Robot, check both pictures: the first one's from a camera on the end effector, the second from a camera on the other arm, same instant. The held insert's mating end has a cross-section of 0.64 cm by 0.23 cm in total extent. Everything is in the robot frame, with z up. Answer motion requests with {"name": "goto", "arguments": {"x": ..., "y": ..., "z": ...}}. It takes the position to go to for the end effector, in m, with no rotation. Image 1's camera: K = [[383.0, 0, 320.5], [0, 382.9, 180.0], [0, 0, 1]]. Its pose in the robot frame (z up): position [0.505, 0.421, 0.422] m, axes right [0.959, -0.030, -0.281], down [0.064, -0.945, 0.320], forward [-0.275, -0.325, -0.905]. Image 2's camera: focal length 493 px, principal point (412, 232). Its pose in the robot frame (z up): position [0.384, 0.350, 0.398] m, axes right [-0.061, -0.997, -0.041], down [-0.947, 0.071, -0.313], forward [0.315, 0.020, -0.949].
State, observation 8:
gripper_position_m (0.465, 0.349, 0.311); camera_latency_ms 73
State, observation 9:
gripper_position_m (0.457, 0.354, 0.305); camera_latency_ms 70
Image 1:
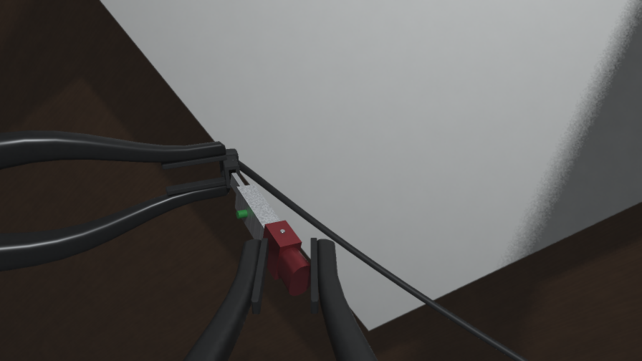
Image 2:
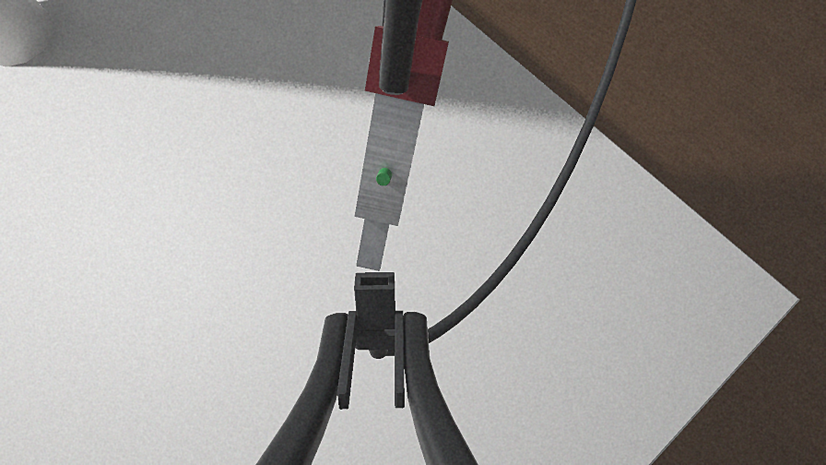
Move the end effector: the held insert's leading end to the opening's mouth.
{"name": "goto", "arguments": {"x": 0.454, "y": 0.353, "z": 0.300}}

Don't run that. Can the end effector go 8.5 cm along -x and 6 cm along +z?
{"name": "goto", "arguments": {"x": 0.372, "y": 0.354, "z": 0.365}}

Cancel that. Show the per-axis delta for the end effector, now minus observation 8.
(-0.008, 0.005, -0.006)
